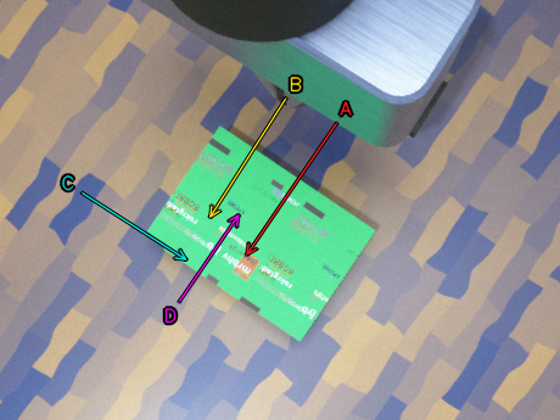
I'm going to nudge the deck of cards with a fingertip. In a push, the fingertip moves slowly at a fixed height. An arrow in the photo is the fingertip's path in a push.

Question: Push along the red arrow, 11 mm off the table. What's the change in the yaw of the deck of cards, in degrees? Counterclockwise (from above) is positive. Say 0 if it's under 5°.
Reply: 0
